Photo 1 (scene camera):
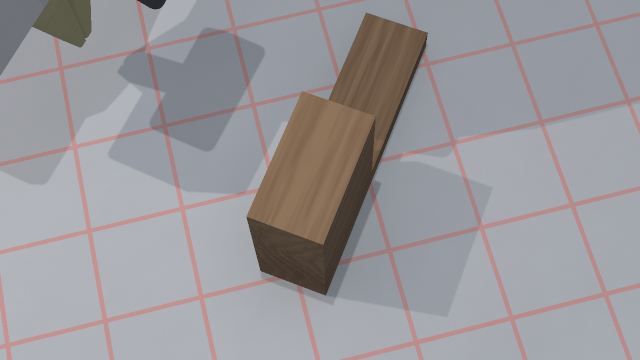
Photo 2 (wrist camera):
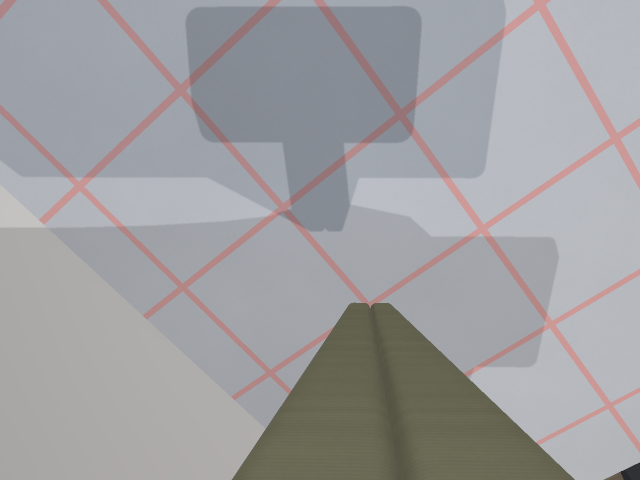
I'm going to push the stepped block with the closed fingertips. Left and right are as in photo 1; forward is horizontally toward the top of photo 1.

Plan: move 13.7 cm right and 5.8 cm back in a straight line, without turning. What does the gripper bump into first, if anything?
The stepped block
